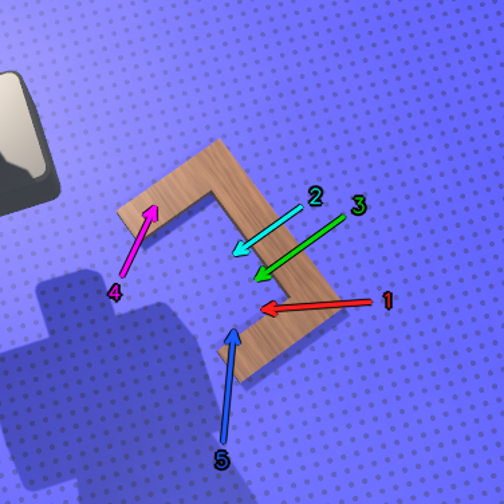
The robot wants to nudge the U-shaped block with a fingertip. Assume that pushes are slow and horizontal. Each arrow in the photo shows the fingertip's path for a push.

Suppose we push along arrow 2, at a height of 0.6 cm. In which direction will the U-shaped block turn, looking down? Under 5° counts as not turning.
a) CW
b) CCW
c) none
c
